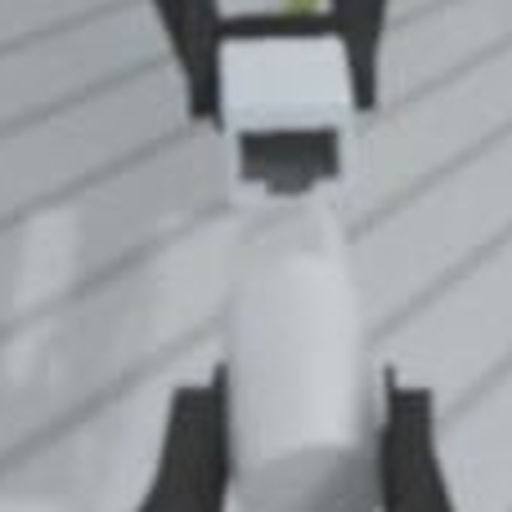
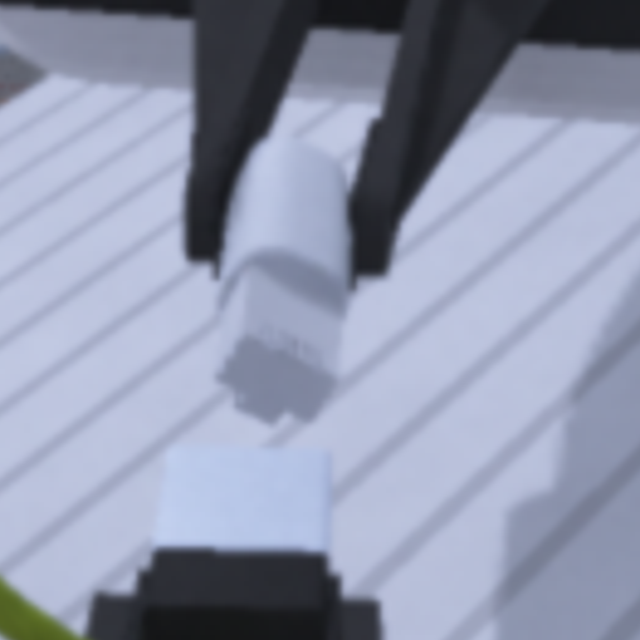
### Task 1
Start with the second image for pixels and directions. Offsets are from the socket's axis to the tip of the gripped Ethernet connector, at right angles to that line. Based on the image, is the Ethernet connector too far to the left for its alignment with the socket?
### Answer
No

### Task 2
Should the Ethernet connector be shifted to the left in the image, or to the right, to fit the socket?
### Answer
It should be shifted to the left.

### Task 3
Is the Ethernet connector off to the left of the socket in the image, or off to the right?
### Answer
It's off to the right.

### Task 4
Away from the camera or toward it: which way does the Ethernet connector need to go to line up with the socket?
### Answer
away

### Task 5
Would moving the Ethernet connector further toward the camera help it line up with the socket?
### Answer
No
